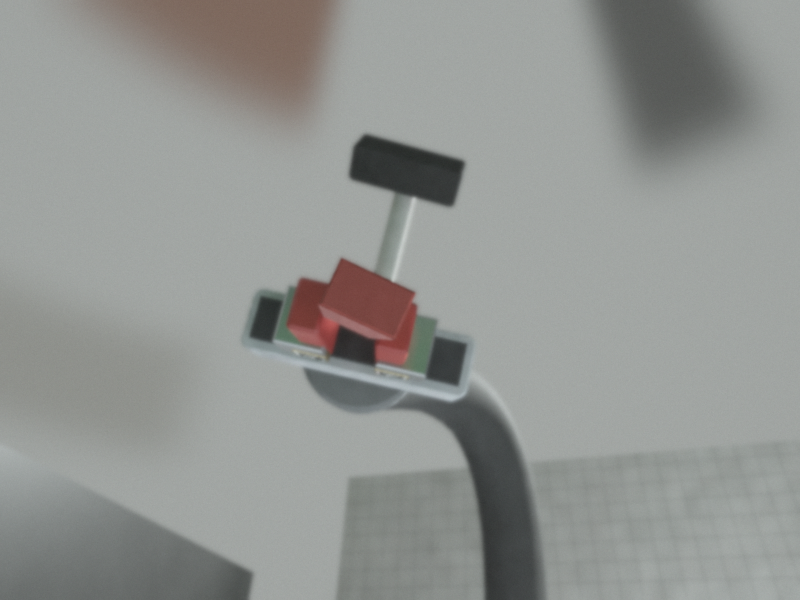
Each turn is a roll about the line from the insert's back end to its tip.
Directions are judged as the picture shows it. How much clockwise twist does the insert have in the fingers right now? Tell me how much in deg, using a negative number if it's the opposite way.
12
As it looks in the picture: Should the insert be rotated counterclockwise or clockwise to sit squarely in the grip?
Counterclockwise
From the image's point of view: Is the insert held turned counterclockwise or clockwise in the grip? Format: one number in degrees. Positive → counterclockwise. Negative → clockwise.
-12
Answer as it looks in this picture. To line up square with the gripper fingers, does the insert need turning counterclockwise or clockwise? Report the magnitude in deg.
12° counterclockwise
